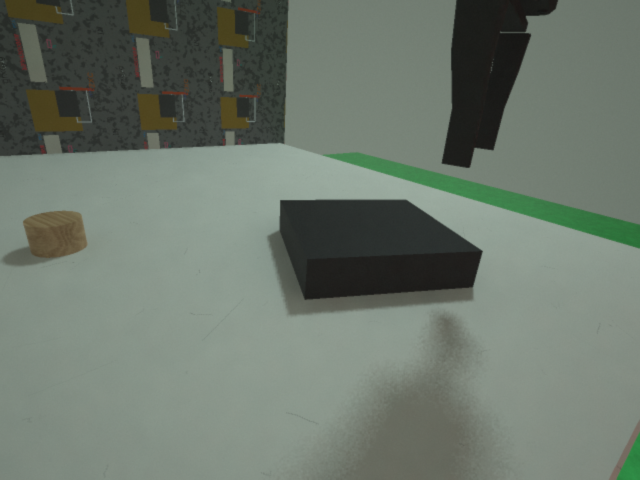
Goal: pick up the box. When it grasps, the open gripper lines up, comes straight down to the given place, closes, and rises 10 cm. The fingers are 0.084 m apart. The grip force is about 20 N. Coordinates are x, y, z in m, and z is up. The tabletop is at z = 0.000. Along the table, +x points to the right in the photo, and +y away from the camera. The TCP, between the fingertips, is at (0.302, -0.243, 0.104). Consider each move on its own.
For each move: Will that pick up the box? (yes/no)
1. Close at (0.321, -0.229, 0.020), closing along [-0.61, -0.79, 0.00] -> no
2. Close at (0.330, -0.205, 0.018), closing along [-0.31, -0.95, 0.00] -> no
